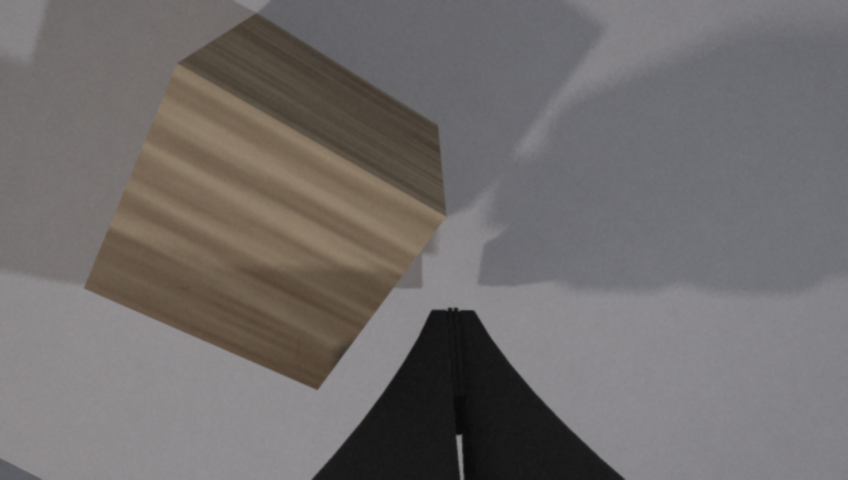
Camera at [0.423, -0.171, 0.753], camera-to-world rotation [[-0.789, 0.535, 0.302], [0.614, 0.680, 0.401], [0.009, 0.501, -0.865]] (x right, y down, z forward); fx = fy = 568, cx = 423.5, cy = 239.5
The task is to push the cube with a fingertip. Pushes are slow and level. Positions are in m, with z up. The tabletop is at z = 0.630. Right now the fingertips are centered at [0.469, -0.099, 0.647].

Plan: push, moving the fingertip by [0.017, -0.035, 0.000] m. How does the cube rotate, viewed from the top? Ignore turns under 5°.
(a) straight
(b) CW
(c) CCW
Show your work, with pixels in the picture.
The push goes from [451, 326] to [297, 266].
In the picture, it goes mostly left.
The center of mass is at [286, 195]. Projected to the push's height, it's at [290, 184].
The push's line passes below the center of mass.
Pushing left, below the center of mass, turns it clockwise.
Answer: b
